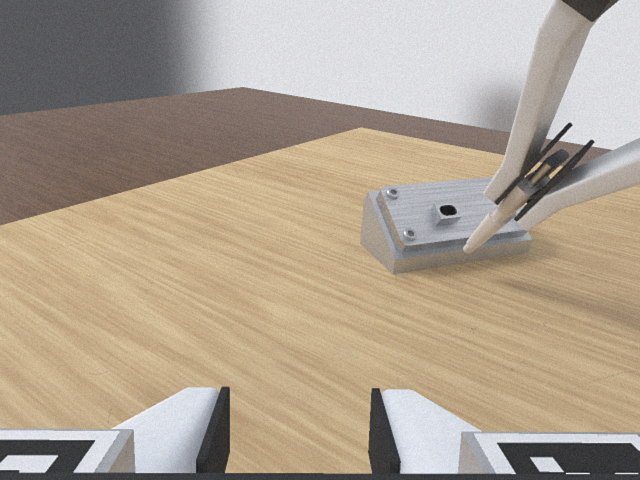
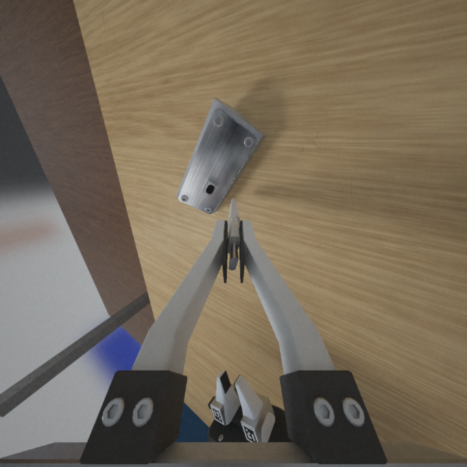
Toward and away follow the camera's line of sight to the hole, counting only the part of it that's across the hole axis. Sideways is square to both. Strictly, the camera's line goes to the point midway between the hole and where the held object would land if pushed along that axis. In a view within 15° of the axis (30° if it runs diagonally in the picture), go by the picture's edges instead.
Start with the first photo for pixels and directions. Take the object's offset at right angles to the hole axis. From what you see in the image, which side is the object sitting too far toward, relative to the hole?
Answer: The right
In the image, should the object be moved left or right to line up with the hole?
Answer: Left
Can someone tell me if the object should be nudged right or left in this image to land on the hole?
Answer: It should be nudged left.
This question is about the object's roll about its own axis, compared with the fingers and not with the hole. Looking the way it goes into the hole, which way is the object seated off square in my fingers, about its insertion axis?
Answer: Clockwise
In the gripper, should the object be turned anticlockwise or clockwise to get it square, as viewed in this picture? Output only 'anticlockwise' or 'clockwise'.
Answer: anticlockwise
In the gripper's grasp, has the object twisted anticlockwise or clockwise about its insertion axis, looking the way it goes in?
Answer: Clockwise
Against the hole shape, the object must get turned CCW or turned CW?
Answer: CW
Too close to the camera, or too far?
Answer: Too close.
